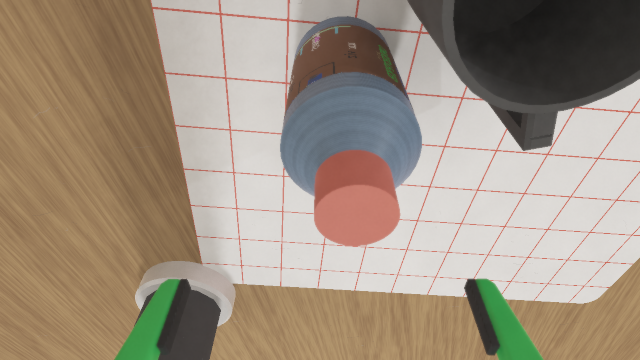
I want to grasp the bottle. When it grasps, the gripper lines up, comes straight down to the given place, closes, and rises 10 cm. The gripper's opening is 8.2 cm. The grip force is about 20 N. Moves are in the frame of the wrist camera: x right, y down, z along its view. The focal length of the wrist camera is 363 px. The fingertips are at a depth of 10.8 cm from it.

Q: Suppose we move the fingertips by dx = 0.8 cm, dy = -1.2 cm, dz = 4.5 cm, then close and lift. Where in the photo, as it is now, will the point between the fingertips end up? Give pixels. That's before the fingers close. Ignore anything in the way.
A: (343, 225)

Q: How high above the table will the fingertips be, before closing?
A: 10.0 cm

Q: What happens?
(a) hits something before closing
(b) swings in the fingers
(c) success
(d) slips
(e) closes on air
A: e
